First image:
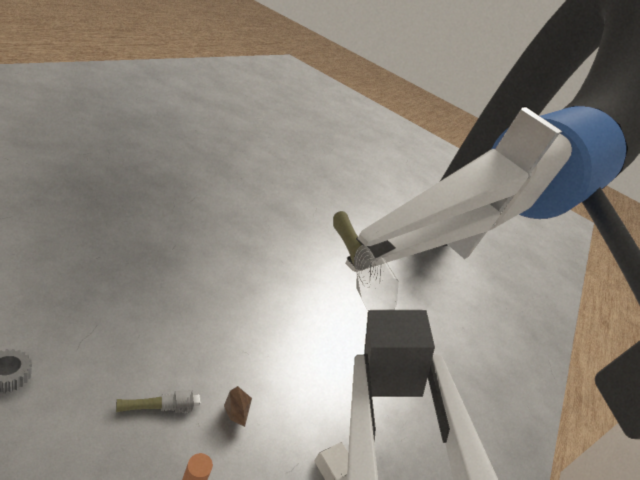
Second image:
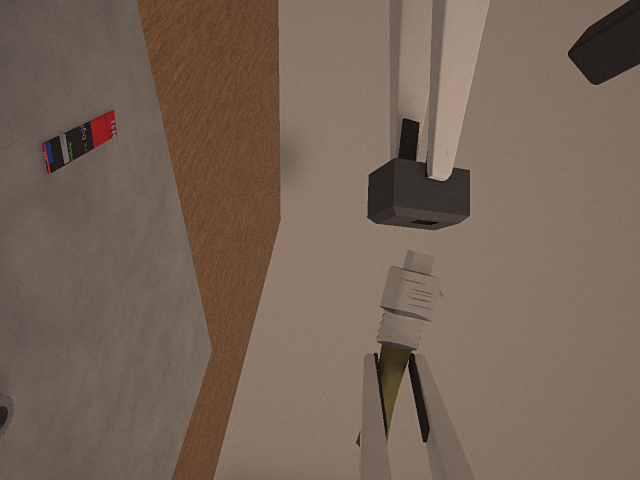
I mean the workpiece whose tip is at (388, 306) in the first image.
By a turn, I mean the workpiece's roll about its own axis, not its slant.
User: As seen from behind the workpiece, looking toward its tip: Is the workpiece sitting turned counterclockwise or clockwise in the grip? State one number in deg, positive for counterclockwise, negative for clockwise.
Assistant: -16.7

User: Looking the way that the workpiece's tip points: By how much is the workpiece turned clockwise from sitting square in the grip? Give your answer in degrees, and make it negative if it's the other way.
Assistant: 16.7
